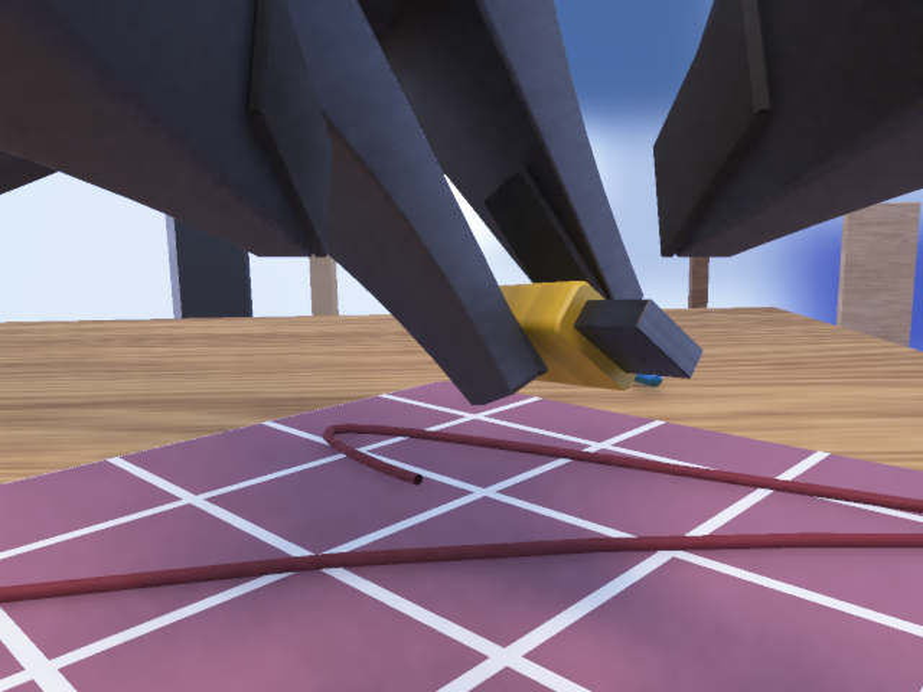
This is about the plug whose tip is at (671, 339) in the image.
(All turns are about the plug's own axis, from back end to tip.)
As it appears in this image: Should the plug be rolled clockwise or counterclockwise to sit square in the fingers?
clockwise

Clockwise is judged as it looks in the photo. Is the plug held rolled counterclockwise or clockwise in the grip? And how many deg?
counterclockwise, 27°
